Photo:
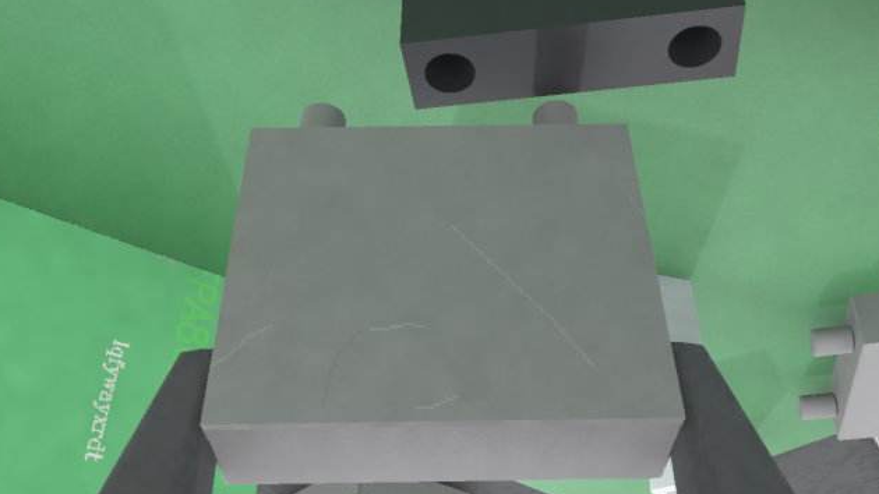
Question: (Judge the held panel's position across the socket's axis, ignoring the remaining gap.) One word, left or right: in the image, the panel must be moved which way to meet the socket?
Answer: right

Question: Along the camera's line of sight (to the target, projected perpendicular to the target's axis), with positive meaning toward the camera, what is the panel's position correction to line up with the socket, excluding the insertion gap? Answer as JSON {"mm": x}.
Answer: {"mm": 7.5}

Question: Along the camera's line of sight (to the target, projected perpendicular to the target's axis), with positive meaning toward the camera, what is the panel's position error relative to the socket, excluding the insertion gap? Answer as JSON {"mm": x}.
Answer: {"mm": -7.5}

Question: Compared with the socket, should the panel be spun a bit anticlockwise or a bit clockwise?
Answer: anticlockwise

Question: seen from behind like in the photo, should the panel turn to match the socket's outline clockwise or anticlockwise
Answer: anticlockwise

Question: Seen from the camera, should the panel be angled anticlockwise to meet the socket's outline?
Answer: Yes

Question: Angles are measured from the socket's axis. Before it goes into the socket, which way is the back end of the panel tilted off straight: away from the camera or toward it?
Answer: The back end is tilted 3° toward the camera.
